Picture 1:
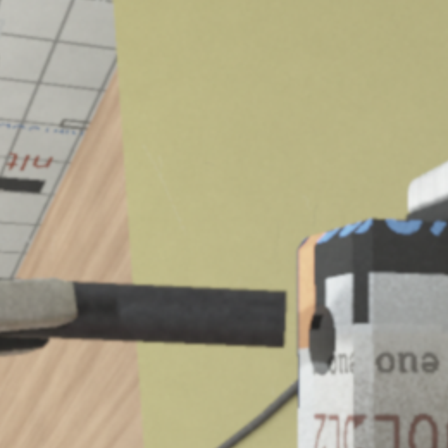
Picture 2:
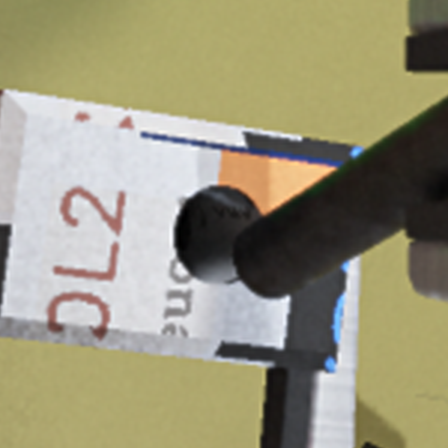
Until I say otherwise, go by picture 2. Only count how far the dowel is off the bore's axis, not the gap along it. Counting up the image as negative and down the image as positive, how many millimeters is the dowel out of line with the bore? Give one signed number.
+1.6 mm
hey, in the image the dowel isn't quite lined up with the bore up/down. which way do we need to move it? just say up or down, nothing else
up
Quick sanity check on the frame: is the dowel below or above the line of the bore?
Below
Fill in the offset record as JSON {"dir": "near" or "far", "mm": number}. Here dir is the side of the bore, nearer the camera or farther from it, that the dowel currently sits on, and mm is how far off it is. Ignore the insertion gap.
{"dir": "far", "mm": 2.0}
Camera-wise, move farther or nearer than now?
Nearer
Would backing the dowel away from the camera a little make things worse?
Yes
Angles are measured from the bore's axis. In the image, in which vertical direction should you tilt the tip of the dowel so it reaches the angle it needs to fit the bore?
Up
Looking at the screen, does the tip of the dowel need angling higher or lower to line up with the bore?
Higher
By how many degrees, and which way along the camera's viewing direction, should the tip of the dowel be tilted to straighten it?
4° away from the camera
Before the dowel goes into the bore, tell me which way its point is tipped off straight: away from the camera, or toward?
Toward
